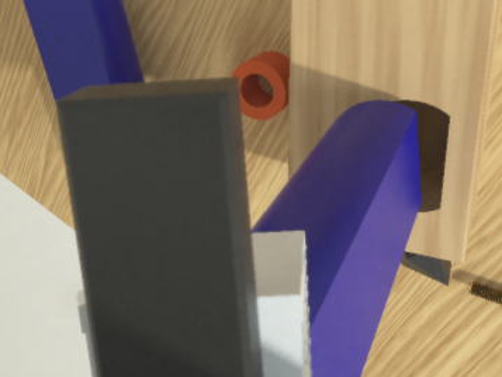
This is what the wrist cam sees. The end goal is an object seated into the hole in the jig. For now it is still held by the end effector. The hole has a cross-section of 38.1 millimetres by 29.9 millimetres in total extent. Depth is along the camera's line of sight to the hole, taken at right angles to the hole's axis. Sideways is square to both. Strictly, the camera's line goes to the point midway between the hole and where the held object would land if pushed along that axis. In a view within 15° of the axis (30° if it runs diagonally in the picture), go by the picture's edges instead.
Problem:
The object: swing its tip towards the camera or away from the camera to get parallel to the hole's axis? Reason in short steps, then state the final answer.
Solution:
If it were straight, the object would be seen about 27° from end-on
It's seen about 30° from end-on
Its rear end leans 30 - 27 = 3° away from the camera, so its tip points towards the camera
Final answer: Away
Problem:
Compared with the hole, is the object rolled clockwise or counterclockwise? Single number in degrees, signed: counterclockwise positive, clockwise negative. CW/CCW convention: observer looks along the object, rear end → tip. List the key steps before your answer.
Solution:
Across its tip, its midline runs from (343, 152) to (429, 157)
Matched to the hole, that would run from (343, 148) to (428, 162)
So it's rolled about 7° counterclockwise
Final answer: 7
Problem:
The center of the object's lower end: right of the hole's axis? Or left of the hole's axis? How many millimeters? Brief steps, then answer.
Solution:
Tip at (385, 155), hole at (409, 157)
Gap along the axis ≈ 2.5 mm
Pushed straight in, it lands at (386, 152)
Its miss has a component of 23.0 px left
Scale that way ≈ 3.24 px/mm
Offset = 23.0 / 3.24 = 7.1 mm
Final answer: 7.1 mm left
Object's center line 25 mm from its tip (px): (364, 194)
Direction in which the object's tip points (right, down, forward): [0.35, -0.37, 0.86]
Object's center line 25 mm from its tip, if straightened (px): (364, 190)
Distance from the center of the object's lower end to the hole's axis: 7.4 mm
